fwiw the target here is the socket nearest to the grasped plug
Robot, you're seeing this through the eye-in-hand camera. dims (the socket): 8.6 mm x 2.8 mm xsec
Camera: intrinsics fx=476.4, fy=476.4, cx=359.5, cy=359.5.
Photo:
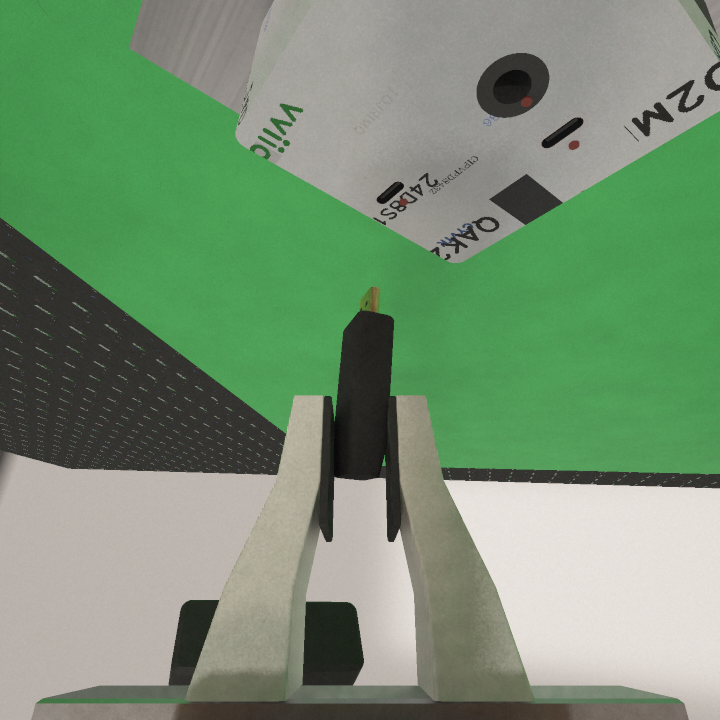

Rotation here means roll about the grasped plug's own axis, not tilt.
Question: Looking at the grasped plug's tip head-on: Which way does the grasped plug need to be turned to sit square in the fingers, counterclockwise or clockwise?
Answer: clockwise
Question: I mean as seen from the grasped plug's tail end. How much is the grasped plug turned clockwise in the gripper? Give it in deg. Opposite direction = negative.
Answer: 18
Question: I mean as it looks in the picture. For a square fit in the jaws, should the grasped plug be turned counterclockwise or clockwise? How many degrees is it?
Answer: counterclockwise, 18°
